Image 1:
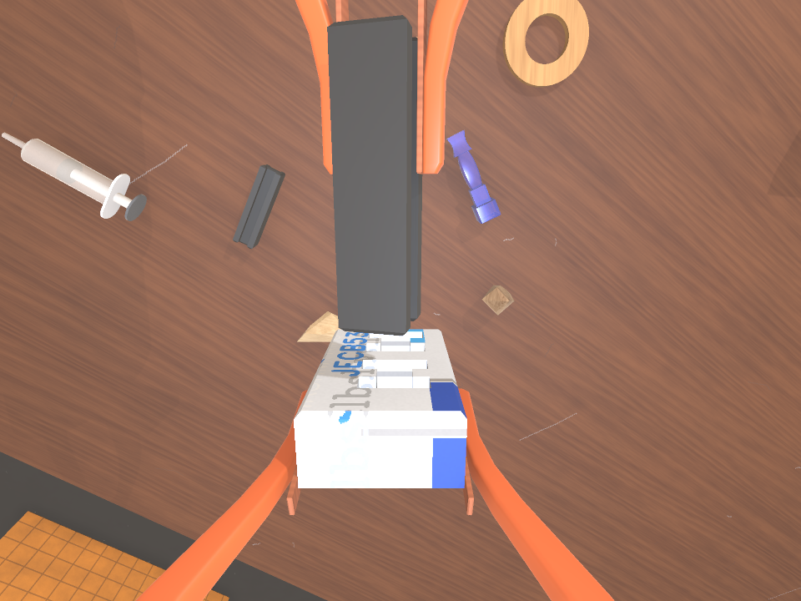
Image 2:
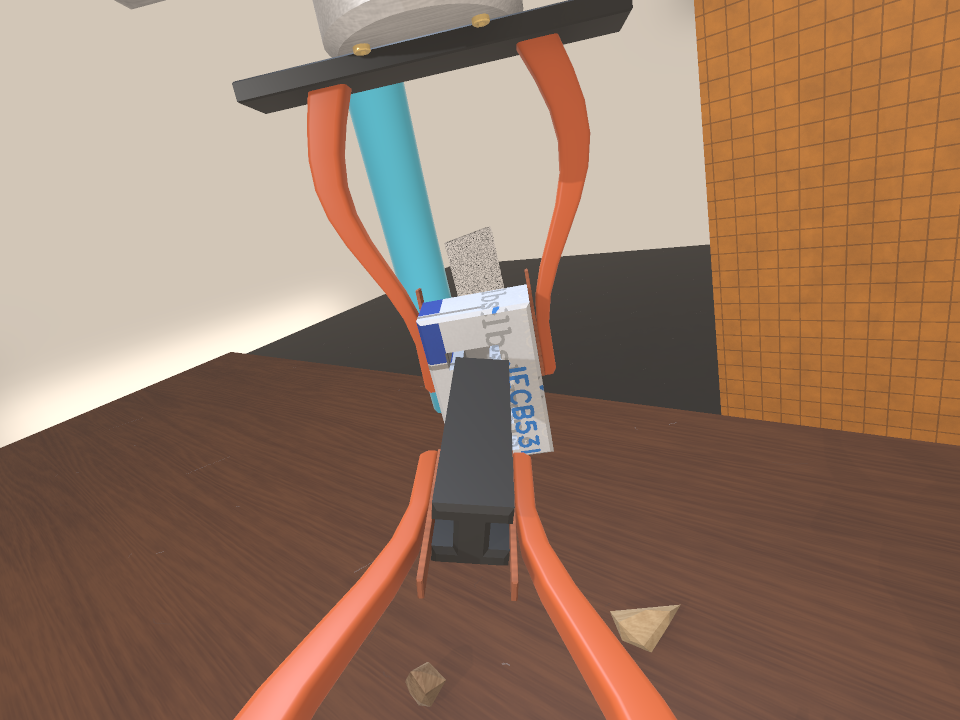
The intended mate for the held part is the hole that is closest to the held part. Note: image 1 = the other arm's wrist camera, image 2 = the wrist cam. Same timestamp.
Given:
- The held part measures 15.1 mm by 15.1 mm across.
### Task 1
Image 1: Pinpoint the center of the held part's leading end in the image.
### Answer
[381, 324]
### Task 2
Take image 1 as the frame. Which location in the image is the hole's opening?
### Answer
[394, 372]
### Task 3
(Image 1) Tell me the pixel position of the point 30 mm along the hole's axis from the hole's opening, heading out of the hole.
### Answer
[394, 253]
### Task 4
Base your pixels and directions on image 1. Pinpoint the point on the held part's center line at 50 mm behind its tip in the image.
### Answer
[379, 87]
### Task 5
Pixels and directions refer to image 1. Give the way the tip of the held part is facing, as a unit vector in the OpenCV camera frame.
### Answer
[0.00, 0.97, 0.24]
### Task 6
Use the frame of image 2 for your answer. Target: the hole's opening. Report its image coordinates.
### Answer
[476, 372]
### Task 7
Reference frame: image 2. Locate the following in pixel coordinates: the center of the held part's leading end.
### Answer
[480, 379]
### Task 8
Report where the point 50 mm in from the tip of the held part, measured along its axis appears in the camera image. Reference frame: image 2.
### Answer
[473, 501]
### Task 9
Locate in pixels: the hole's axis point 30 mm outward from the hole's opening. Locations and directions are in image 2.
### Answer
[472, 426]
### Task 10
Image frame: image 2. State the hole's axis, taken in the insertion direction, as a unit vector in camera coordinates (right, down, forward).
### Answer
[0.03, -0.46, 0.89]
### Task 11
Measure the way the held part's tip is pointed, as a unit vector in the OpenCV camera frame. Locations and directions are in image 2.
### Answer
[0.03, -0.46, 0.89]
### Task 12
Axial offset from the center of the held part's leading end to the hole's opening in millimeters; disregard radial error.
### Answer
14 mm
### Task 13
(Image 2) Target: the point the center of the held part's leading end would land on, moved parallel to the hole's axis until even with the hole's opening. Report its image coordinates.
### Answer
[482, 357]
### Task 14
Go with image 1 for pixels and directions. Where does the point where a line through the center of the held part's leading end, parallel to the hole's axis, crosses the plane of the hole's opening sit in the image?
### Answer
[382, 381]
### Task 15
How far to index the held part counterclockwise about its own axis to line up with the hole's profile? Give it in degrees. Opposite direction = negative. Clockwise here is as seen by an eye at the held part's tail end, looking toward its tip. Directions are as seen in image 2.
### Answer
14.3
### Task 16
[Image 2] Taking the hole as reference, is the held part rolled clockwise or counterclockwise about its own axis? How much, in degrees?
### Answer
Clockwise, 14.3°
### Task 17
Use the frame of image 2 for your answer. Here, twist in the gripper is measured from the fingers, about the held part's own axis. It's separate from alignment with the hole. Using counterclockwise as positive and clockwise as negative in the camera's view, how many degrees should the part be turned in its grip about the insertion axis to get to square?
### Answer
+3.0°
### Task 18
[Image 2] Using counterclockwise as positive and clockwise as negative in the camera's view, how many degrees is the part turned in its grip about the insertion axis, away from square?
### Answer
-3.0°
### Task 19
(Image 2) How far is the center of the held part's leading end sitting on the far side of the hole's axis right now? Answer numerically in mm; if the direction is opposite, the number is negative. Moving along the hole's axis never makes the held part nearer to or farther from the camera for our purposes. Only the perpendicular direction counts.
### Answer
-6
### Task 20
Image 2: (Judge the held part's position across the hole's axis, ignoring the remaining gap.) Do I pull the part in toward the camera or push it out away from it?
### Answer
Push it out away from the camera, 6 mm.
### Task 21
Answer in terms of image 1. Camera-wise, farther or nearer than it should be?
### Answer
Nearer
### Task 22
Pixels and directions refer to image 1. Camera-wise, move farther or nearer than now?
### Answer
Farther
